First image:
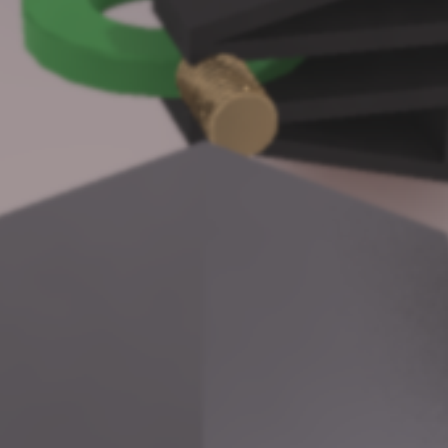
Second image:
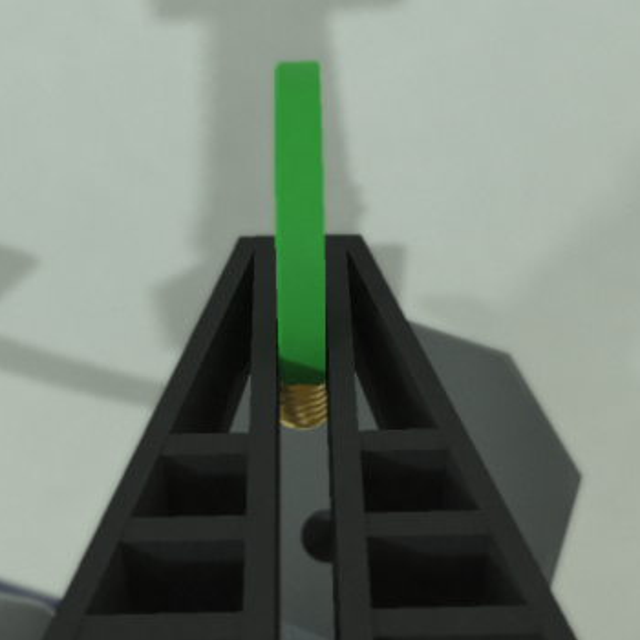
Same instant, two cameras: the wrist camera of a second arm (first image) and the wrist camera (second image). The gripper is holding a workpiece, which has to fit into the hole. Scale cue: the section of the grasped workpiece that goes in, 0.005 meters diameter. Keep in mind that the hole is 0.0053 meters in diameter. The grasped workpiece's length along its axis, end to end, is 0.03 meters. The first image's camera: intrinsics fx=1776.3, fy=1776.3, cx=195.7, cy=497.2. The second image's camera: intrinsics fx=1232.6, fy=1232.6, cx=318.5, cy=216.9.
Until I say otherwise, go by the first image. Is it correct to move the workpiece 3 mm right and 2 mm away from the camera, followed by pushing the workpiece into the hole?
Not yet. Tilt the workpiece's tail end 16.5° right, pivoting on its tip. Then make that move, and guide it straight in.
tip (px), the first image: (244, 127)
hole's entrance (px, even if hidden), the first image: (300, 334)
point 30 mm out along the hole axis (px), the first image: (284, 99)
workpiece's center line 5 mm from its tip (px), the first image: (222, 94)
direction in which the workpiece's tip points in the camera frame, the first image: [0.28, 0.60, -0.75]
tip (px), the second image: (303, 407)
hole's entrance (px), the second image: (328, 535)
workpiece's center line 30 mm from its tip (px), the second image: (297, 96)
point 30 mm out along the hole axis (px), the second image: (329, 398)
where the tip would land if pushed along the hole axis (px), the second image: (306, 504)
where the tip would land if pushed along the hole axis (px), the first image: (248, 305)
